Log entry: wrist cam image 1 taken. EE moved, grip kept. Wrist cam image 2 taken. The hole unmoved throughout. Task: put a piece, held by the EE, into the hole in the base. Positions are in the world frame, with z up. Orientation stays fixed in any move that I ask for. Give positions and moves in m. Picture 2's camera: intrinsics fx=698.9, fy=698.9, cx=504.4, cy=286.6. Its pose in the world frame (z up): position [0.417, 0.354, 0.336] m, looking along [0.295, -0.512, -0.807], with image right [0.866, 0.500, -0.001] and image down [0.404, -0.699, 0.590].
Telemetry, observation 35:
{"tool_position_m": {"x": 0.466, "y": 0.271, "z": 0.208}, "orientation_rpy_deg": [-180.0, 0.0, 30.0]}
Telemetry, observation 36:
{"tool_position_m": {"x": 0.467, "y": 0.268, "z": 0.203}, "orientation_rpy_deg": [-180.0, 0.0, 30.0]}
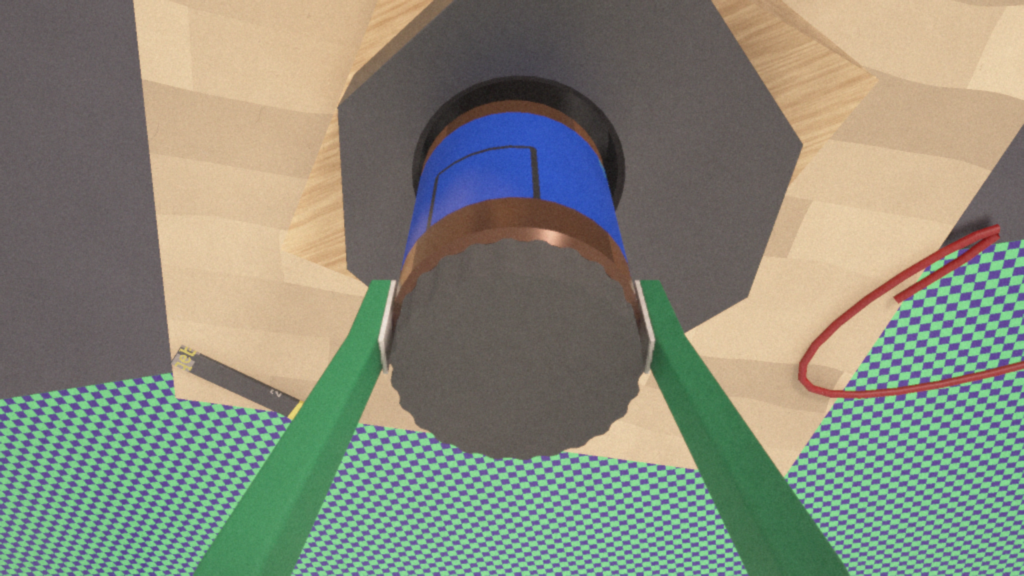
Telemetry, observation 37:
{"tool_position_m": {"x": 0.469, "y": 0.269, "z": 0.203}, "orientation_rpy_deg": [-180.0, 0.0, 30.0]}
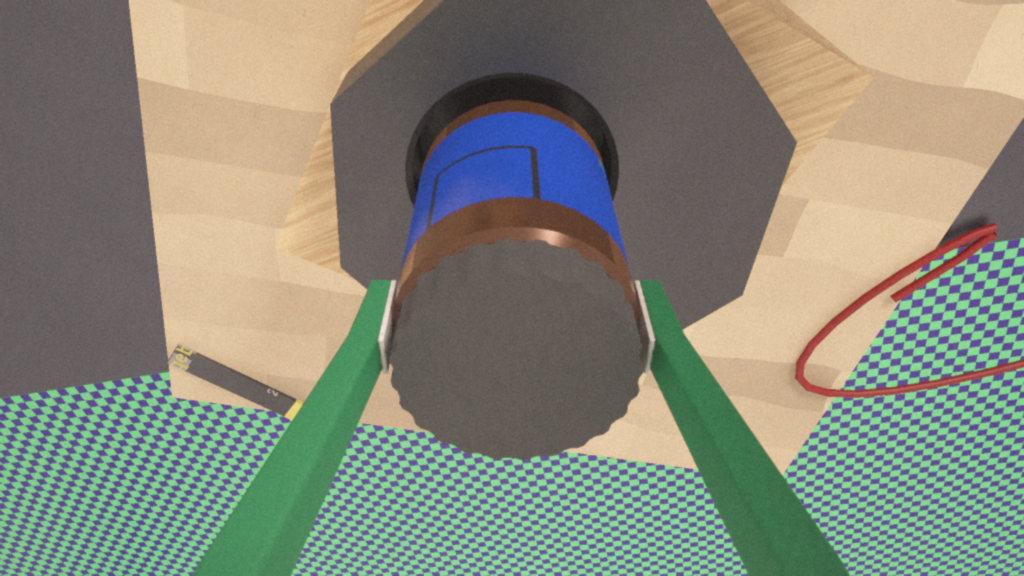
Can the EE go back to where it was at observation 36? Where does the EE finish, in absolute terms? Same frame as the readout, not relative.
{"x": 0.467, "y": 0.268, "z": 0.203}
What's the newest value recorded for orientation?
[-180.0, 0.0, 30.0]
